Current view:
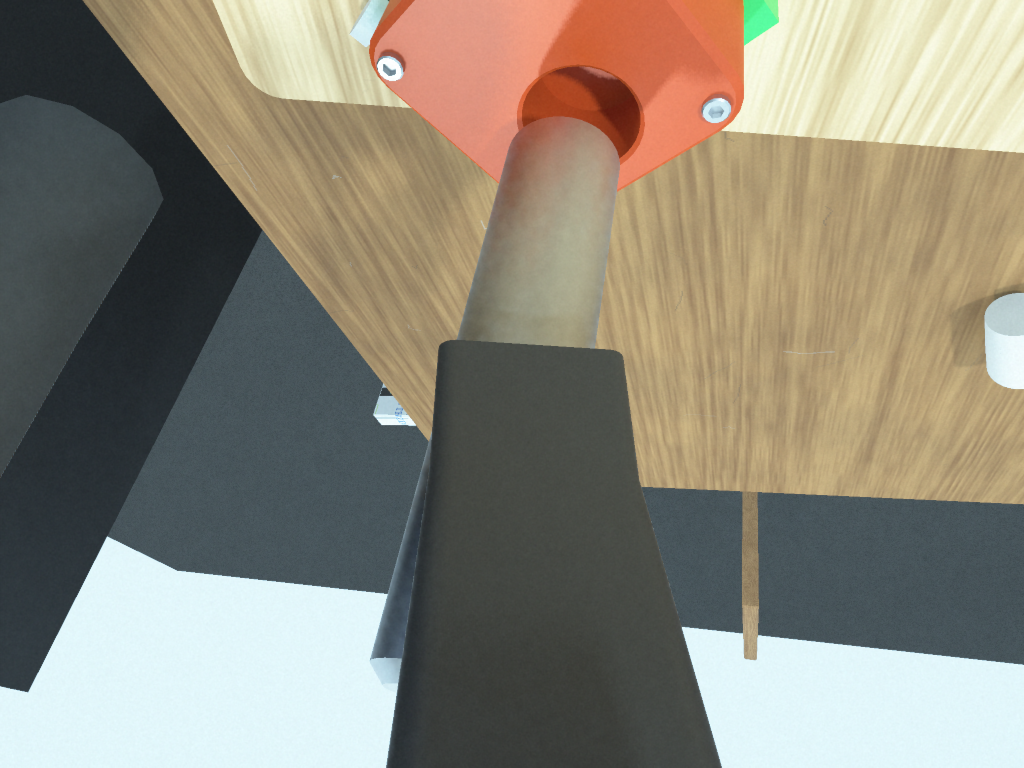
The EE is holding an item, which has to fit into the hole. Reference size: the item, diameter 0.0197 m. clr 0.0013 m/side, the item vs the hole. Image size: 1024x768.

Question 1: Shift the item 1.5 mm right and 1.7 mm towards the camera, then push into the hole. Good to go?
No. That move goes the wrong way. Shift the item 1.5 mm right and 1.7 mm away from the camera. Then slide it straight in.
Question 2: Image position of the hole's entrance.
(579, 124)
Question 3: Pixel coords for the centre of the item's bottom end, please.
(564, 157)
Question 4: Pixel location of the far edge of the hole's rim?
(570, 170)
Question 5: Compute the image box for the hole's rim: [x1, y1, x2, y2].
[521, 69, 640, 171]
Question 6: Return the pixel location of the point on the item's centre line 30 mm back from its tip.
(537, 289)
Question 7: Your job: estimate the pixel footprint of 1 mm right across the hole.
5.4
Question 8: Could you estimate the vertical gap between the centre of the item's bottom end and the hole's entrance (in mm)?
11.8 mm
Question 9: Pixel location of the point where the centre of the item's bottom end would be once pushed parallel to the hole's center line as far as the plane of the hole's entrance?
(573, 115)
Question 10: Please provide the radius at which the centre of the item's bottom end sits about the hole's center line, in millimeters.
2.3 mm
